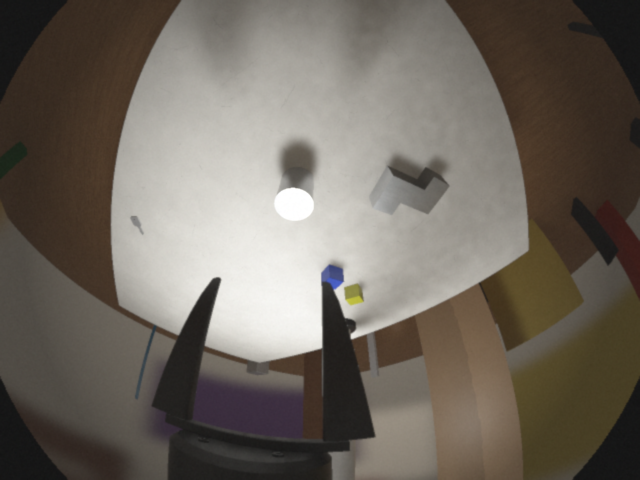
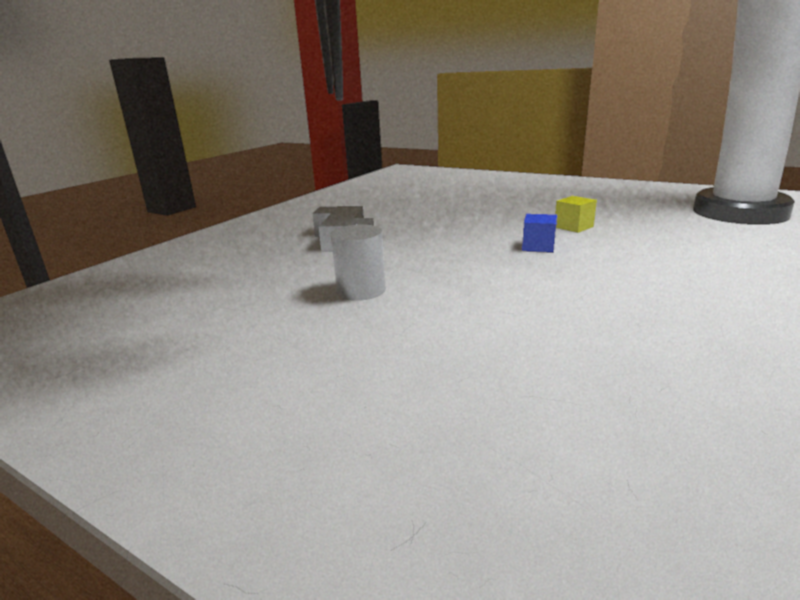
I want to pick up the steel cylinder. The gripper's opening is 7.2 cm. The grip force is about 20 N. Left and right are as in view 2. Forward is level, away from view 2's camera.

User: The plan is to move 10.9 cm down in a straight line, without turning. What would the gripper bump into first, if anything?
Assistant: Nothing
